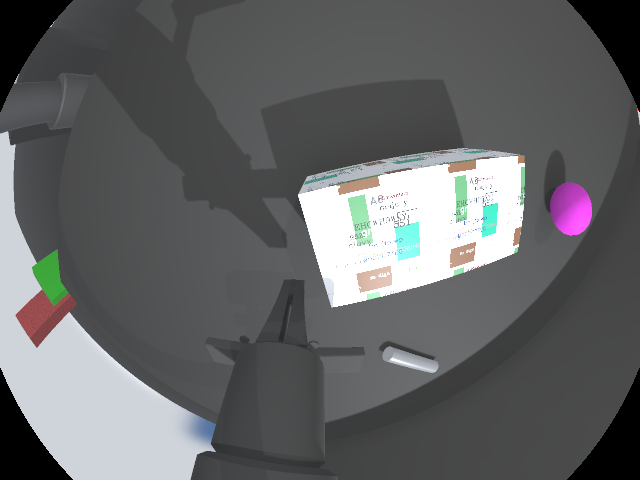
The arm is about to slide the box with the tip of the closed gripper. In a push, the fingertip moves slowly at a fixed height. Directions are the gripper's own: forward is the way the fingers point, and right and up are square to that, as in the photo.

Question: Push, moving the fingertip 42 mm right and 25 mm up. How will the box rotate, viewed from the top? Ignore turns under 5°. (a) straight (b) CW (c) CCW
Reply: a
